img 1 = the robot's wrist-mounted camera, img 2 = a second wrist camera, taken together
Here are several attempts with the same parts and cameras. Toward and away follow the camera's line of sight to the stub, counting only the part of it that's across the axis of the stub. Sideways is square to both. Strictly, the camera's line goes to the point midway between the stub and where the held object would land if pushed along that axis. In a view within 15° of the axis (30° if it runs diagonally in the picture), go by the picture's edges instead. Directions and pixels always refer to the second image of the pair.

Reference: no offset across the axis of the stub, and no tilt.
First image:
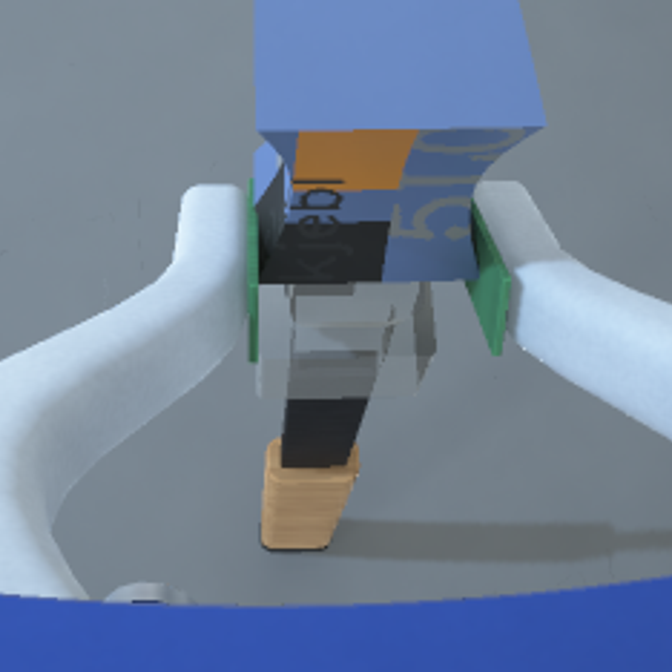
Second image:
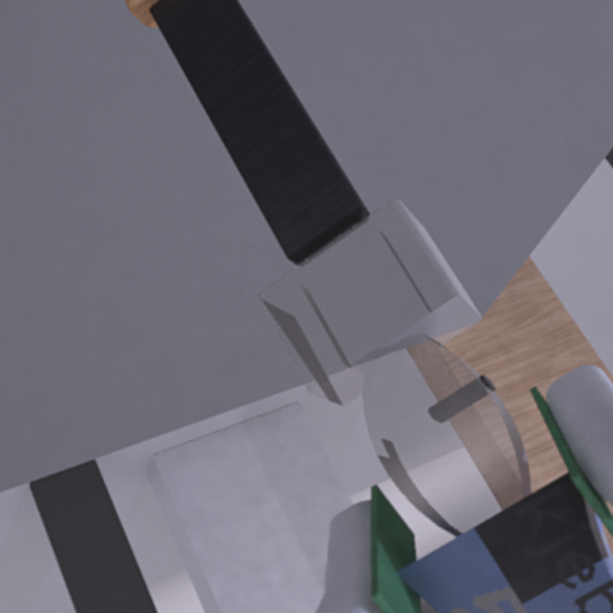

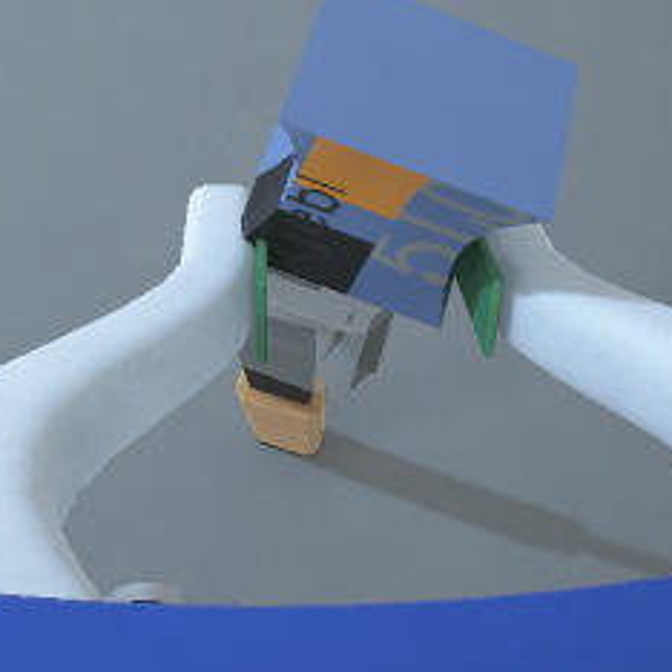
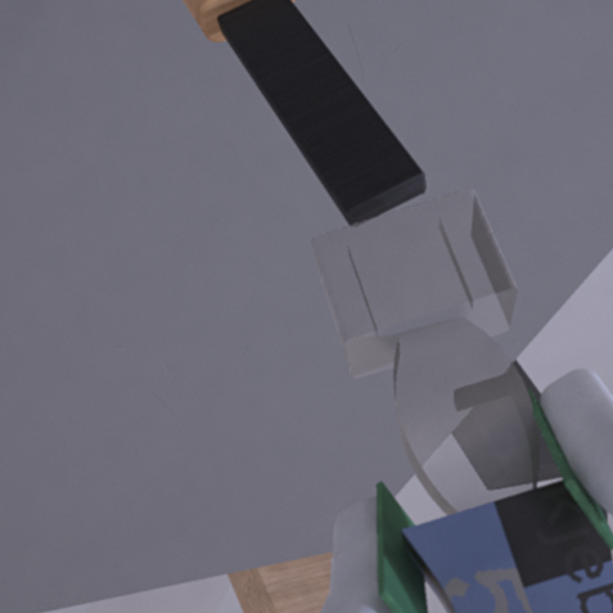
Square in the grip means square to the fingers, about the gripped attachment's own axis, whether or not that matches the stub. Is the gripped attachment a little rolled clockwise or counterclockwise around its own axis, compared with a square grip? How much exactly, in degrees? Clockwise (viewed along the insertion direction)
clockwise, 19°

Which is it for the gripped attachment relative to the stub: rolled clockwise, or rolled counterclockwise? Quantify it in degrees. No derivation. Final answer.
clockwise, 1°

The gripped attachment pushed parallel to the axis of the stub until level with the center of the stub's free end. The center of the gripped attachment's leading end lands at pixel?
(372, 207)

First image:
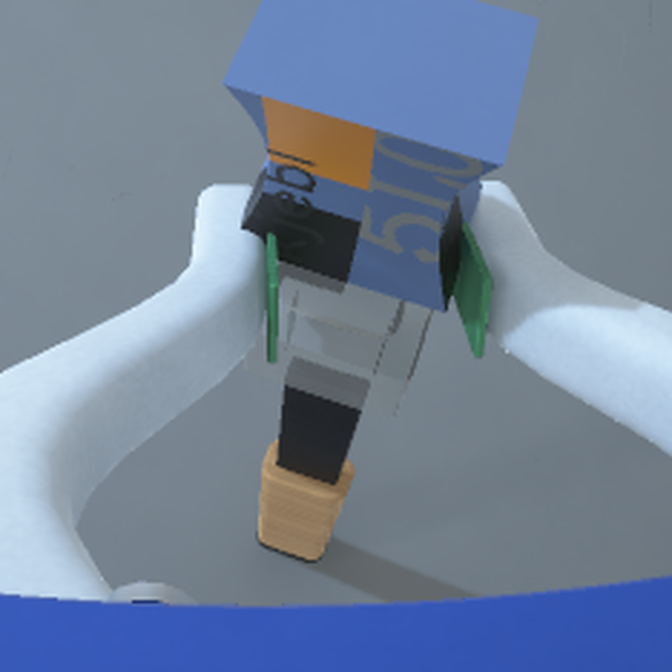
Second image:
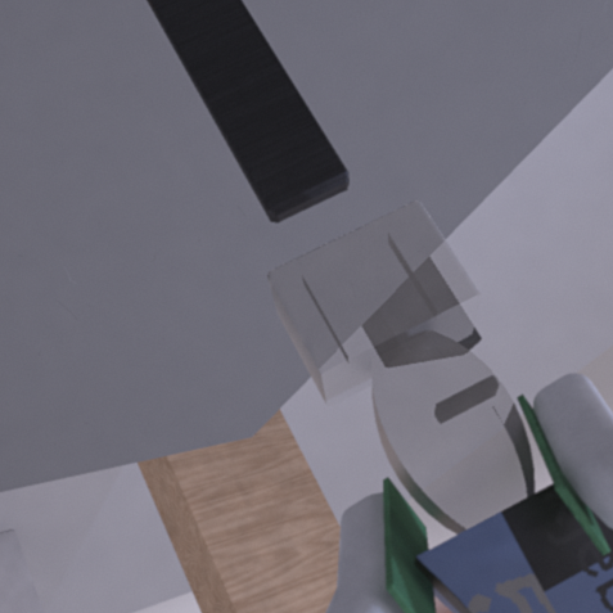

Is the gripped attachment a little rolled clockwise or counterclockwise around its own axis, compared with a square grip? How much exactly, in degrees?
clockwise, 21°

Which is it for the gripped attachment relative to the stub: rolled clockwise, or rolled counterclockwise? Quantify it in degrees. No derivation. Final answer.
0°

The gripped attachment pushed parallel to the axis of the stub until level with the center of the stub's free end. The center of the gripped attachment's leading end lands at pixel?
(312, 202)
